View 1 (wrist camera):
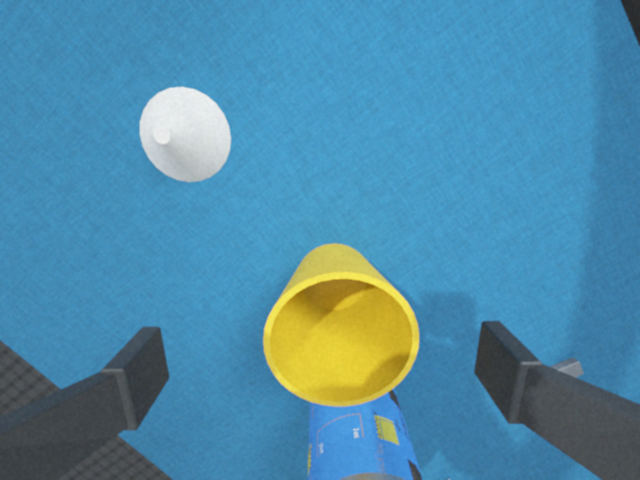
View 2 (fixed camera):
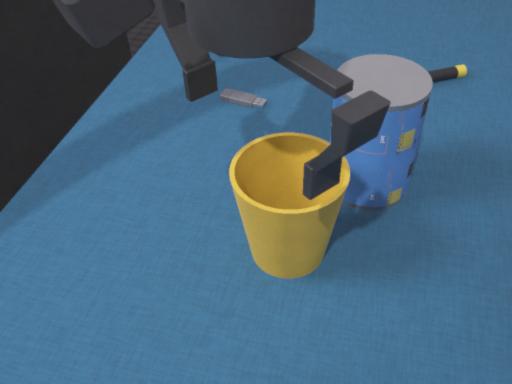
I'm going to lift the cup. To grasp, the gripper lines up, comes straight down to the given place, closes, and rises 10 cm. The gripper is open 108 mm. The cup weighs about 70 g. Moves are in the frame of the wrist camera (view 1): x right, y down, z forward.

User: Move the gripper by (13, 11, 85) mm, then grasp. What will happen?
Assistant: It's held firmly, and lifts cleanly.
